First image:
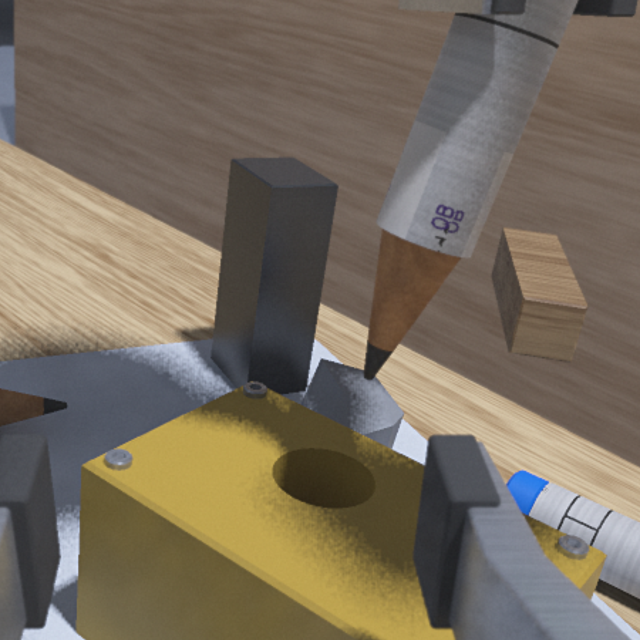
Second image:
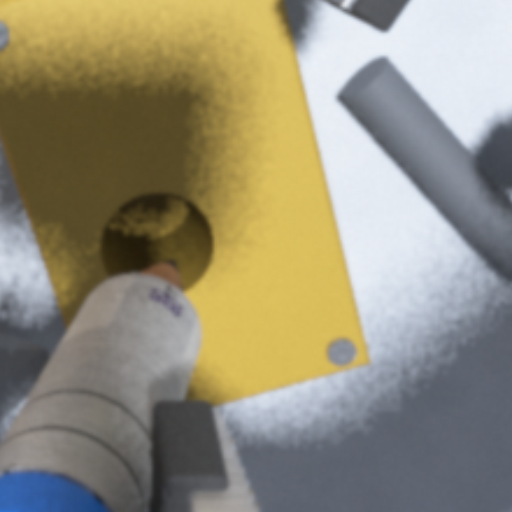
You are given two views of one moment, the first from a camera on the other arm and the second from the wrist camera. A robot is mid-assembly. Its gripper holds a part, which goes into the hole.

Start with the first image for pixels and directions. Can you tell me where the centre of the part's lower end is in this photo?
(367, 378)
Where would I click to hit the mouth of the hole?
(323, 476)
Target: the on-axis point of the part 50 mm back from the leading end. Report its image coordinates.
(465, 131)
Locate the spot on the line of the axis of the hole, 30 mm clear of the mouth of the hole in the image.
(345, 354)
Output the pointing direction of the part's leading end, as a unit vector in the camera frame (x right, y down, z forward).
[-0.31, 0.90, 0.32]
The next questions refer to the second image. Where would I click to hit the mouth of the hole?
(157, 247)
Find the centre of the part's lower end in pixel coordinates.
(170, 263)
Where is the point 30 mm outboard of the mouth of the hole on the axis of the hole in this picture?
(171, 307)
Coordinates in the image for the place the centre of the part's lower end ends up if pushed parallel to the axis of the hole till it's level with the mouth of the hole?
(157, 211)
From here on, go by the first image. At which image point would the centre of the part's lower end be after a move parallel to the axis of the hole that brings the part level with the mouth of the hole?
(345, 495)
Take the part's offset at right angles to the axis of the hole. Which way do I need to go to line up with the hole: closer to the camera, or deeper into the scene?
Deeper into the scene.
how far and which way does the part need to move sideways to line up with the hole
5.2 mm left
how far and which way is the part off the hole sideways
5.2 mm right
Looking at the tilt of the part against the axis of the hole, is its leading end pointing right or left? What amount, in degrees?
Left, 11 deg
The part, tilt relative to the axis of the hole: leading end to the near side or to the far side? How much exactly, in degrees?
Near side, 10 deg
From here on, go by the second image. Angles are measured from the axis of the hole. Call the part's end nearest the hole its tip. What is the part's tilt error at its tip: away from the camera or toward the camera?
The tip is off by 4° away from the camera.
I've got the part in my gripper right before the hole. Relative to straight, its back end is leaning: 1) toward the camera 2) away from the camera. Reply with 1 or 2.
1
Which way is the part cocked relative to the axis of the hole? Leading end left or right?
Right
